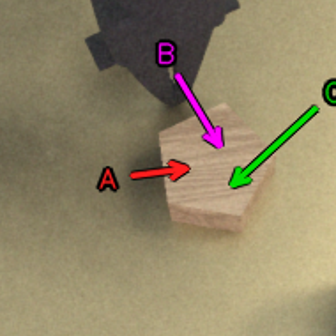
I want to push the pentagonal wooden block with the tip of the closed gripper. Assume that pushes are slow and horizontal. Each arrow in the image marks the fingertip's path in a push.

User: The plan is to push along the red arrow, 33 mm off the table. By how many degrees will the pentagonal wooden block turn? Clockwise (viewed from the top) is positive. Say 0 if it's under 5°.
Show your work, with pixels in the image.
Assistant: The push goes from (132, 175) to (186, 168).
In the image, it goes mostly right.
The center of mass is at (214, 171). Projected to the push's height, it's at (214, 164).
The push's line passes through the center of mass.
Pushing right, through the center of mass, slides it with almost no turn.
Answer: 0
